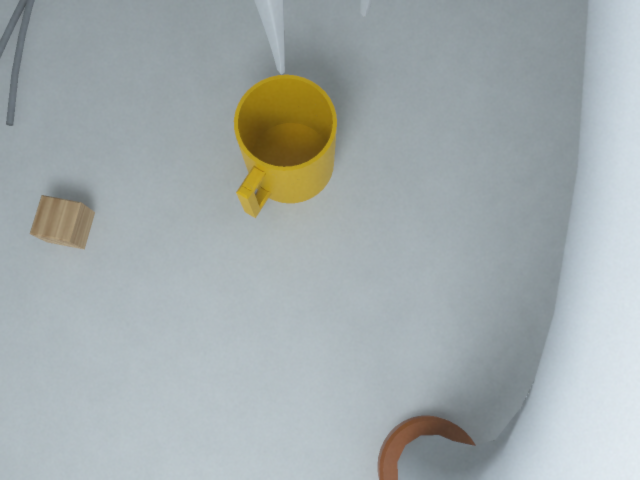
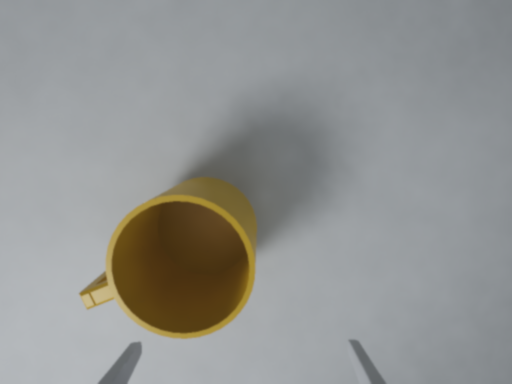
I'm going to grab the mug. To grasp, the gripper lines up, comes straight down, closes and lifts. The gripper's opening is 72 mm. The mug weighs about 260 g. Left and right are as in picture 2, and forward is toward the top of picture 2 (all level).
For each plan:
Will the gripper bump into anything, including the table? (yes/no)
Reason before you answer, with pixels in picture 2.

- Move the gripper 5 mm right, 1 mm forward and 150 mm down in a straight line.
Path of the gripper's tip: (244, 346) to (259, 231)
Height above the table: 175 mm to 25 mm
Nothing is in the way.
Answer: no
